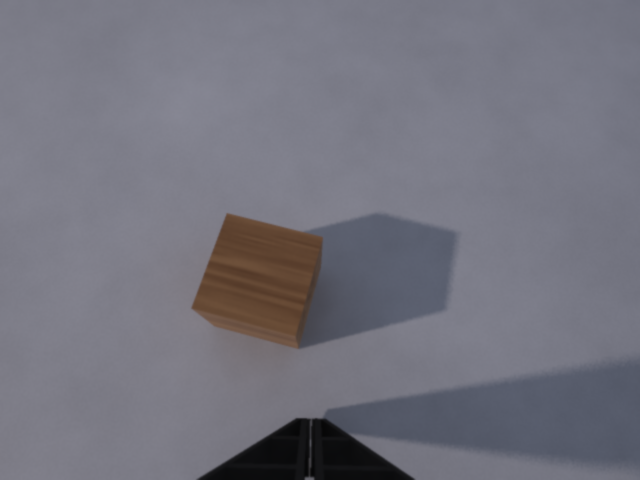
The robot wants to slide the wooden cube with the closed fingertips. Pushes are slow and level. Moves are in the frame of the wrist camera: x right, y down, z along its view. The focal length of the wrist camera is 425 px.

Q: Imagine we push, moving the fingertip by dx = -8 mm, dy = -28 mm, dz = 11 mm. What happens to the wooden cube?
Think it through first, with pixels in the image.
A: The push goes from (310, 427) to (287, 327).
In the image, it goes mostly up.
The center of mass is at (264, 284). Projected to the push's height, it's at (267, 292).
The push's line passes right of the center of mass.
Pushing up, right of the center of mass, turns it counterclockwise.
Answer: It slides, and turns counterclockwise by about 5° (seen from above).
